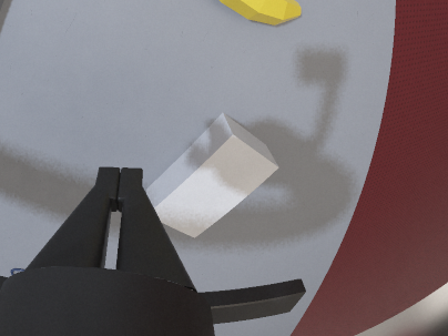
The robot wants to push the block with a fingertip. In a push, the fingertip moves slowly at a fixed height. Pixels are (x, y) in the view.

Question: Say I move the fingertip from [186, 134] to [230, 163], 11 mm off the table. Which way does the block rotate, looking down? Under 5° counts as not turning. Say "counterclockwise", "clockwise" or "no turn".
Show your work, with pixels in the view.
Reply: In the view, it goes mostly right.
The center of mass is at [208, 180]. Projected to the push's height, it's at [207, 175].
The push's line passes above the center of mass.
Pushing right, above the center of mass, turns it clockwise.
Answer: clockwise
